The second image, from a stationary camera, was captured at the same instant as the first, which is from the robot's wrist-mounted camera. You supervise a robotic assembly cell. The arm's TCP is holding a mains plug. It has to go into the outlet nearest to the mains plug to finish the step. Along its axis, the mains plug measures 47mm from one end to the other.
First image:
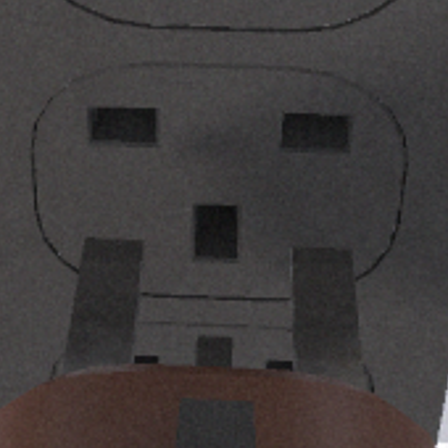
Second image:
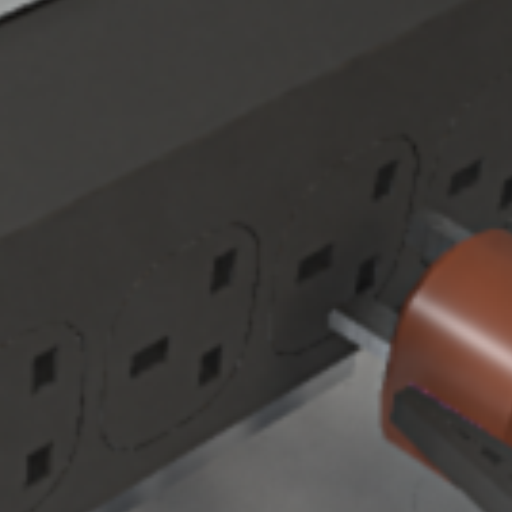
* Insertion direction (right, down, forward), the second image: [-0.66, -0.55, 0.51]
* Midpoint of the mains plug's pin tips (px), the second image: (370,291)
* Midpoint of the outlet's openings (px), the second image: (342,248)
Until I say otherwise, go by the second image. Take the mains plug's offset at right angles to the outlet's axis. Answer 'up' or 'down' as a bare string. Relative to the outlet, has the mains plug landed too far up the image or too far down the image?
down
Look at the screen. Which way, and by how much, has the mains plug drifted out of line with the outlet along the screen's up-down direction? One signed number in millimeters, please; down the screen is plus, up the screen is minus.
+4 mm
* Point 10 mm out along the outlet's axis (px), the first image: (215,261)
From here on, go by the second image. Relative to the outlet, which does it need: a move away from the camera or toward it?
away
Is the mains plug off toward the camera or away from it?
toward
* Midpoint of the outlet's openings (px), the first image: (217,189)
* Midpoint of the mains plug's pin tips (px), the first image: (215,312)
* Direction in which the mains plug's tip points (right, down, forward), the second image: [-0.66, -0.54, 0.52]
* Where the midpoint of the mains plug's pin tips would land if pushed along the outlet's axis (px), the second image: (322,260)
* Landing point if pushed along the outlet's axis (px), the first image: (218,223)
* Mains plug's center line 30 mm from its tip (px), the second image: (496,370)
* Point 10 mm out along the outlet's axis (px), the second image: (382,273)
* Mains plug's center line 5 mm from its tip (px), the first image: (214,353)
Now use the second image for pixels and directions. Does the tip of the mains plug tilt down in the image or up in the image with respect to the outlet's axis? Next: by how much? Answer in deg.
0°
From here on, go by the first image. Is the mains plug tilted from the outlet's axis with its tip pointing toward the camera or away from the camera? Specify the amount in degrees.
0°
